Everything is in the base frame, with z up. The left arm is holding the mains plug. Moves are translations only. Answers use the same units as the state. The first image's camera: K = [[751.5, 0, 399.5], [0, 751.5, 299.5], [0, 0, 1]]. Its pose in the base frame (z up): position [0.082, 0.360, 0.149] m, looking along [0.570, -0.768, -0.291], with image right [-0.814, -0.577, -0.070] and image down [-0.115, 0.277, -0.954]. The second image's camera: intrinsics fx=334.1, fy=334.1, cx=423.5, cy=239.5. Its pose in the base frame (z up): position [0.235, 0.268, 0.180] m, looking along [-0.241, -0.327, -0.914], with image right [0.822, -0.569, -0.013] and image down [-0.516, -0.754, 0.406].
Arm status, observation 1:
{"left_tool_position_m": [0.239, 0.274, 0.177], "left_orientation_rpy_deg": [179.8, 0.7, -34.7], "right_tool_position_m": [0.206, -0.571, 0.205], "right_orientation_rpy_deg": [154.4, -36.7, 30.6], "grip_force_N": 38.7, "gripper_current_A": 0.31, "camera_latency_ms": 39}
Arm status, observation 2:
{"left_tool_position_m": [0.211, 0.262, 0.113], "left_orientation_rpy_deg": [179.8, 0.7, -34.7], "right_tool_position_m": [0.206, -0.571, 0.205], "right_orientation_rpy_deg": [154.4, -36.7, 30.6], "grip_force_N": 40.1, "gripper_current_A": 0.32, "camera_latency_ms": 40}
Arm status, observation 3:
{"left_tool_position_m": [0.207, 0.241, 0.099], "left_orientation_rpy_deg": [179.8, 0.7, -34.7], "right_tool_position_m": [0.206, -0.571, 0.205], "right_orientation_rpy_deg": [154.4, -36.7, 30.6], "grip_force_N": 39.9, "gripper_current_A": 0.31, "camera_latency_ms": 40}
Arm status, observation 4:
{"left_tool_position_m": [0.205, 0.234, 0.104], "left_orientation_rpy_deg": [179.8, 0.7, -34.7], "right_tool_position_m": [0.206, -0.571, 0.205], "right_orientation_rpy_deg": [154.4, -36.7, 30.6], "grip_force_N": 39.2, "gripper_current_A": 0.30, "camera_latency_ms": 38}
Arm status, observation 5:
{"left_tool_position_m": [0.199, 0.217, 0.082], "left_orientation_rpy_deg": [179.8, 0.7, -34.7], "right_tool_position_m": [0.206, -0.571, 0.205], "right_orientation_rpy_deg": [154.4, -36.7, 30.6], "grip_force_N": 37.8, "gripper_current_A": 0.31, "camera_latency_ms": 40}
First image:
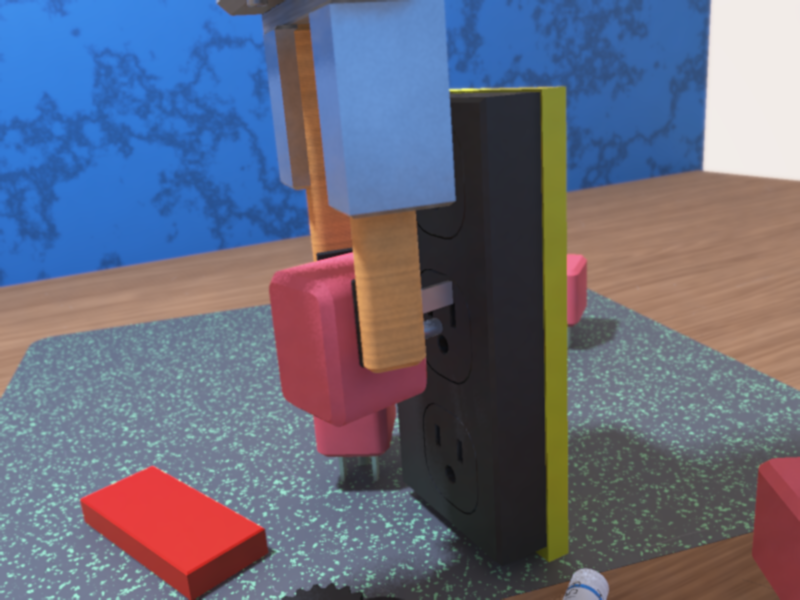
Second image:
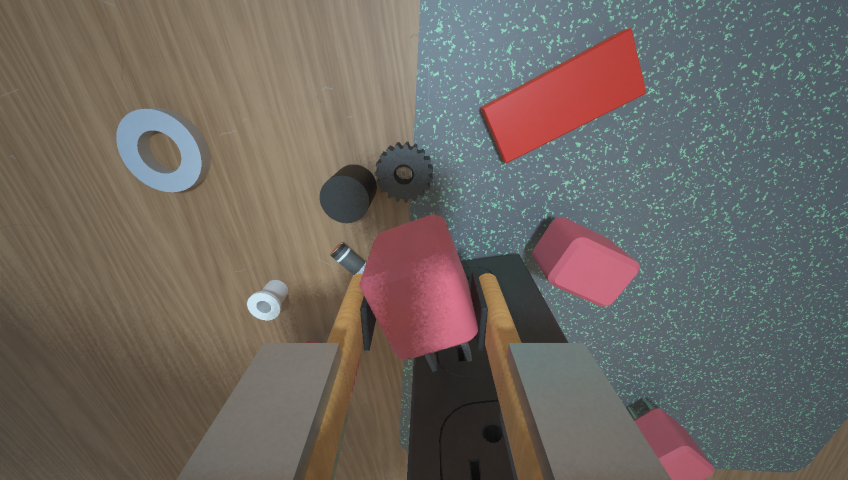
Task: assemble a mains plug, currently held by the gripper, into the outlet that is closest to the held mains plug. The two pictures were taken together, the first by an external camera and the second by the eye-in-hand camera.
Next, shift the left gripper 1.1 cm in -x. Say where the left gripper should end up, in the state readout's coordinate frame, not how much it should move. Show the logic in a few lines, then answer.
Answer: Now at [0.199, 0.217, 0.082]
Move by [-0.011, 0.000, 0.000]
x: 0.199 - 0.011 = 0.188
y: 0.217 + 0.000 = 0.217
z: 0.082 + 0.000 = 0.082
So: [0.188, 0.217, 0.082]
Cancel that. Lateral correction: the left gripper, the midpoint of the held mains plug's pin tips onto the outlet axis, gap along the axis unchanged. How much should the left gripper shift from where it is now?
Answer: [0.009, -0.004, -0.010]
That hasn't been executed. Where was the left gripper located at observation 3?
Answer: [0.207, 0.241, 0.099]
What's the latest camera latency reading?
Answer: 40 ms
